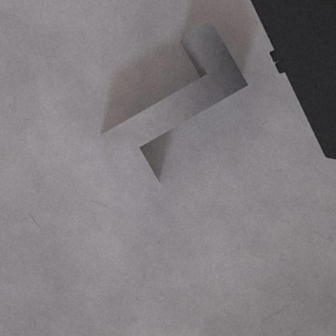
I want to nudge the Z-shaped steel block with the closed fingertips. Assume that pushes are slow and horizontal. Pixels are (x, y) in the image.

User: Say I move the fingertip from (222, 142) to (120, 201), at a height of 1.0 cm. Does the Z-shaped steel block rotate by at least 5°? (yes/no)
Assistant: yes
